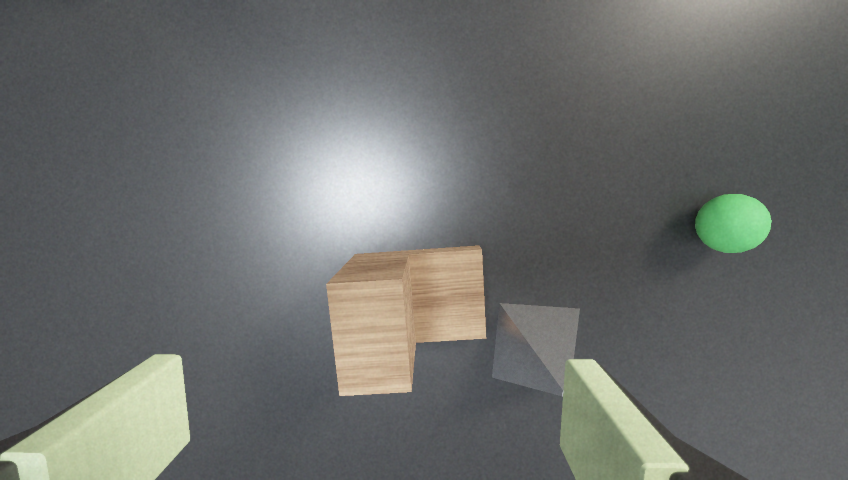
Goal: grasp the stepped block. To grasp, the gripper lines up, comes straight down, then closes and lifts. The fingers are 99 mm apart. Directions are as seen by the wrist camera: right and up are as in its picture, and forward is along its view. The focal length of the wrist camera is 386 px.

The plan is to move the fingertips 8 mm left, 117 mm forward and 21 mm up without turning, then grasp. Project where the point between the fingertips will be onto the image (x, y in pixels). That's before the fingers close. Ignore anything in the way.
(385, 277)

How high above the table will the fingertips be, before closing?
23 mm

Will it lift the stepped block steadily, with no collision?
Yes

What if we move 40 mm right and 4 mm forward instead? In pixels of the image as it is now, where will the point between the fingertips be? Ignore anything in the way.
(520, 395)

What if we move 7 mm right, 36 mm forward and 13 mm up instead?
(404, 322)
